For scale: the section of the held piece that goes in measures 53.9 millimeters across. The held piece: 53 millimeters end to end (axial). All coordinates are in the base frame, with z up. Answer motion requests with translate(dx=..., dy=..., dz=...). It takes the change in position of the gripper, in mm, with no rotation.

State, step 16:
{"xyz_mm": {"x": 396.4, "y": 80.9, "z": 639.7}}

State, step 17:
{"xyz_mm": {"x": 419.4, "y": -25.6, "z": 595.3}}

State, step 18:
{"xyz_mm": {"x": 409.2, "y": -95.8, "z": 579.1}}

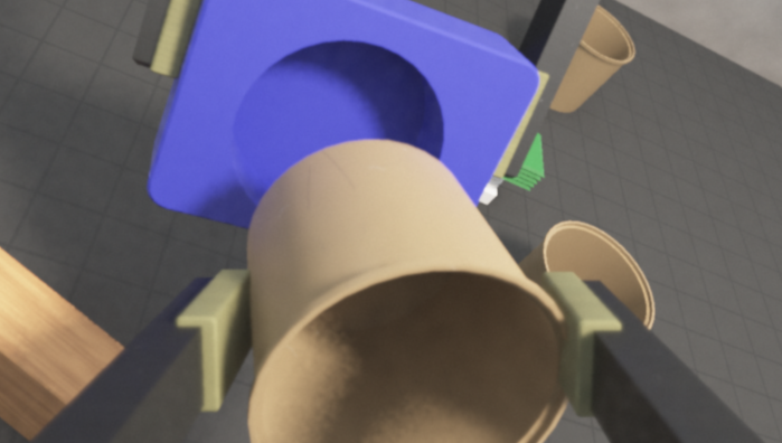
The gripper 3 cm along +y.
translate(dx=0.0, dy=30.0, dz=0.0)
